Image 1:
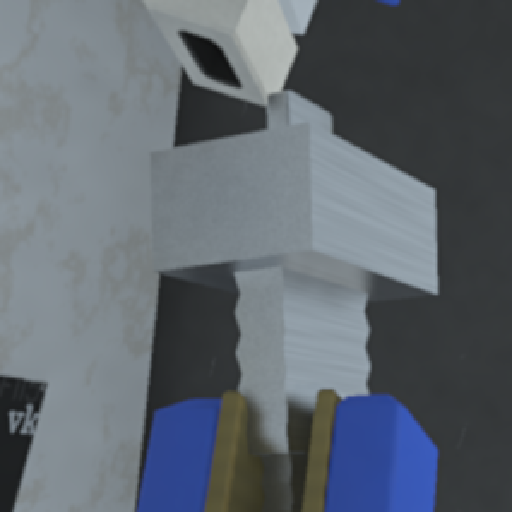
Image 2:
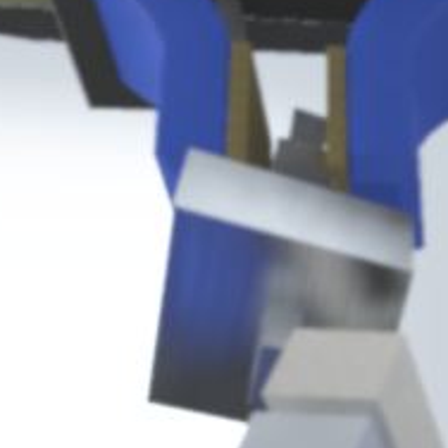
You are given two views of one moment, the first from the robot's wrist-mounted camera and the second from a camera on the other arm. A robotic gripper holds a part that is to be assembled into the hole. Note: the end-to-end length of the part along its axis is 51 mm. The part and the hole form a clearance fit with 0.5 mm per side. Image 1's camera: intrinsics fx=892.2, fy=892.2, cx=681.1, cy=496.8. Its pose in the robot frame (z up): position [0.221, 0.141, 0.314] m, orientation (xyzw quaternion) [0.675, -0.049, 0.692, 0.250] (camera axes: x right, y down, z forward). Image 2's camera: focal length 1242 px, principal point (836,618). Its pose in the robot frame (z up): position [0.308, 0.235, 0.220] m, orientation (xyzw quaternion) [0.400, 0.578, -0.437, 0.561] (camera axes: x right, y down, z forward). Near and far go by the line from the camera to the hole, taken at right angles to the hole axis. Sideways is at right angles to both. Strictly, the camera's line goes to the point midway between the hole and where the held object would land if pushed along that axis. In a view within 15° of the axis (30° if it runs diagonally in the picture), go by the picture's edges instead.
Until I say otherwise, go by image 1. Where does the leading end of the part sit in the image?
(300,105)
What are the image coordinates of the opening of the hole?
(211,60)
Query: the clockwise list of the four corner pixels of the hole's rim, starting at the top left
(177,29), (216,42), (242,89), (206,77)
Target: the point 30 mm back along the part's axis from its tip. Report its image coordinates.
(307,385)
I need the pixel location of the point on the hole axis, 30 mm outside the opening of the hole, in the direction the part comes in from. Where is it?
(102,319)
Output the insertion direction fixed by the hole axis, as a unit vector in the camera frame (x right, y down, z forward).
[0.26, -0.95, 0.19]
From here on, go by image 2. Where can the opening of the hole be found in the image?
(374,387)
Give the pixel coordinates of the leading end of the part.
(272,380)
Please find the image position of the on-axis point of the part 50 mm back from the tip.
(303,151)
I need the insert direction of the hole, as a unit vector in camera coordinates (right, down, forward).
[-0.06, 0.79, -0.61]
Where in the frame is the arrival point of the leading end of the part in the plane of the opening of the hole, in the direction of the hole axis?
(267,390)
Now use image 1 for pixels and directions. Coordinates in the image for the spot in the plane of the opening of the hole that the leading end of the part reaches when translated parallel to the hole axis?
(304,94)
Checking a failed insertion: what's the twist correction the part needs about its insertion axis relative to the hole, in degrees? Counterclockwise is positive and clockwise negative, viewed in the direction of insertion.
-26°
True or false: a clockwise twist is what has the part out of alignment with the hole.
False
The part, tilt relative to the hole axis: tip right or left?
Left
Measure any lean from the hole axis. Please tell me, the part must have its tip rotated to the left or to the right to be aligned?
To the right.
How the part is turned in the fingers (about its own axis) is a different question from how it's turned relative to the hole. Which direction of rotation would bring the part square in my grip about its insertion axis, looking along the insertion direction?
Clockwise
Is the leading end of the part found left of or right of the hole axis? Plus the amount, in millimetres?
Right, 9 mm
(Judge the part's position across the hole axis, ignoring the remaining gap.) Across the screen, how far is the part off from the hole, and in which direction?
9 mm to the right
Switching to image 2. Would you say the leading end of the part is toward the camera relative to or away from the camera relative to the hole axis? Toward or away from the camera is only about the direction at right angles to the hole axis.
Away
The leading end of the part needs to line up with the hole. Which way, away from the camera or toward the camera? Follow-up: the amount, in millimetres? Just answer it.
Toward, 6 mm
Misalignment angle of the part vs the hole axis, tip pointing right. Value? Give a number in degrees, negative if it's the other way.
9
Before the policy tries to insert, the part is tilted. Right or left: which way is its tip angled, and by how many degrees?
Right, 9 degrees
